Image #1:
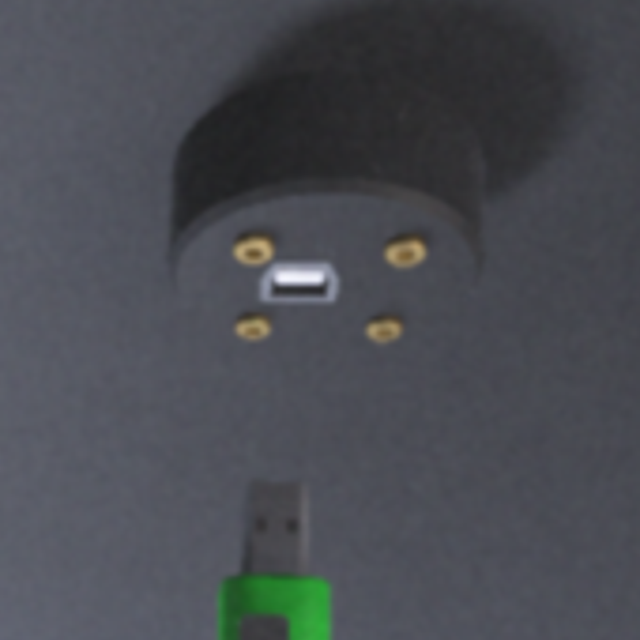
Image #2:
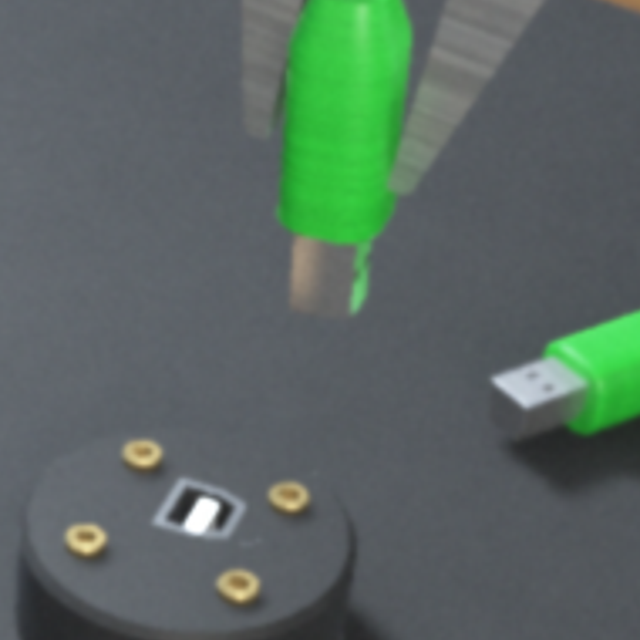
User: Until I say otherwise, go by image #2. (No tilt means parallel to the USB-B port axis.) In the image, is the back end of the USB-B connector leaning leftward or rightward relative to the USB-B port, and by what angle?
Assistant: Leftward, 3°
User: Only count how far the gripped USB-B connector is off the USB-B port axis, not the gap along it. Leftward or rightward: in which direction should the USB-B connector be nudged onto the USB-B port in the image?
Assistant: Leftward
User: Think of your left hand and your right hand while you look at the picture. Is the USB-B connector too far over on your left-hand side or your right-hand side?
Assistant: It's too far over on the right-hand side.
